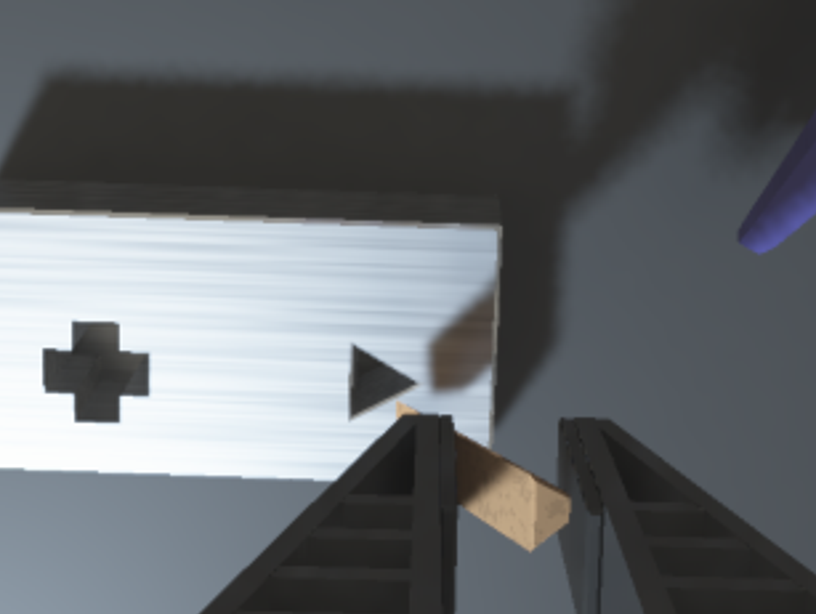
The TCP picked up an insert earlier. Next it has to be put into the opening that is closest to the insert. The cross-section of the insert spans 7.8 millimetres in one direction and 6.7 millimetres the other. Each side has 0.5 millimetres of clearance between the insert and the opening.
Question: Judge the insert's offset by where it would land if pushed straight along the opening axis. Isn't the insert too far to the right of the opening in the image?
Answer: Yes

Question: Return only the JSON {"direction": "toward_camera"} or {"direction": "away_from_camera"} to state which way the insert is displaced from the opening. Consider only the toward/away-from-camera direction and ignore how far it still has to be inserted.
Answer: {"direction": "away_from_camera"}

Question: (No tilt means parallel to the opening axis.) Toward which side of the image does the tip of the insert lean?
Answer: Left

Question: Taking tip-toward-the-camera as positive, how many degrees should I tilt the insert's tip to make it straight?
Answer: 10.2 degrees
